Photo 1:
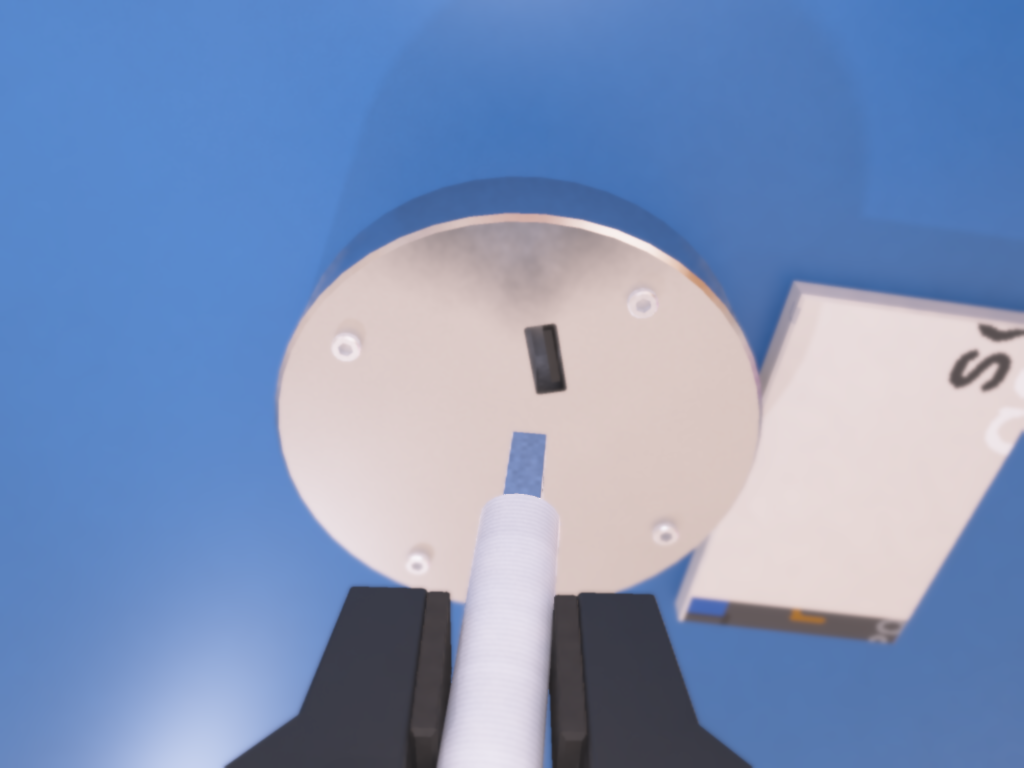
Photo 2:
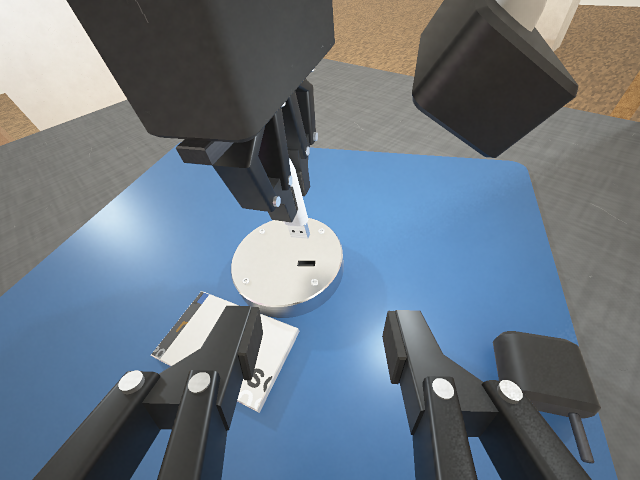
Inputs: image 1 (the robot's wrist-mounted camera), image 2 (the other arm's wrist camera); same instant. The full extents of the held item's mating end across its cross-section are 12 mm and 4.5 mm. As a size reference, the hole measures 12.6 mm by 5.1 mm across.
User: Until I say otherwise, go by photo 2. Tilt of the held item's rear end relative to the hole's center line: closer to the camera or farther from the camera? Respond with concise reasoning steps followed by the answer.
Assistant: If it were straight, the held item would be seen about 43° from end-on
It's seen about 50° from end-on
Its rear end leans 50 - 43 = 7° farther from the camera, so its tip points closer to the camera
So: Farther
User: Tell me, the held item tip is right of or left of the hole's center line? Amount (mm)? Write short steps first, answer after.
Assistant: Tip at (300, 235), hole at (306, 263)
Gap along the axis ≈ 25.4 mm
Pushed straight in, it lands at (306, 259)
Its miss has a component of 1.2 px right
Scale that way ≈ 1.43 px/mm
Offset = 1.2 / 1.43 = 0.8 mm
So: 0.8 mm right
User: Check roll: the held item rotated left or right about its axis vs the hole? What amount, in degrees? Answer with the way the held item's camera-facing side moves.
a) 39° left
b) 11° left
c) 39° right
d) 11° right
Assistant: b
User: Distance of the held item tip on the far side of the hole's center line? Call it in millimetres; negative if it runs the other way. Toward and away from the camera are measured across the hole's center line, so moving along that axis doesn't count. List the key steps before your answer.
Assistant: Photo 2: tip at (300, 235), hole at (306, 263)
Photo 1: tip at (528, 465), hole at (546, 360)
Let g be the gap along the axis, d the offset away from photo 2's camera, and s the offset to the right in photo 2
s ≈ 0.8 mm
In photo 2 it looks 17.7 mm out along the axis: 0.61 g + 0.79 d = 17.7
In photo 1 it looks -2.9 mm across the axis (right is positive): -0.9 d - 0.43 s = -2.9
Solving: g = 25.3 mm, d = 2.8 mm
So: 2.8
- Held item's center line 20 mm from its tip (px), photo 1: (513, 589)
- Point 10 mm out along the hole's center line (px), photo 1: (547, 395)
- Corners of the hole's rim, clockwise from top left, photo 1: (523, 327), (556, 322), (567, 390), (536, 395)
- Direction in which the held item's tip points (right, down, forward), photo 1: [0.10, -0.62, 0.78]
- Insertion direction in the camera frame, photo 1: [0.01, -0.55, 0.84]
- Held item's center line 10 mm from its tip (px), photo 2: (297, 223)
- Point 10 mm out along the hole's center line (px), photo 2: (304, 254)
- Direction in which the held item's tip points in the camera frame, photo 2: [0.16, 0.73, 0.67]
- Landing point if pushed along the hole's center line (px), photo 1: (527, 363)
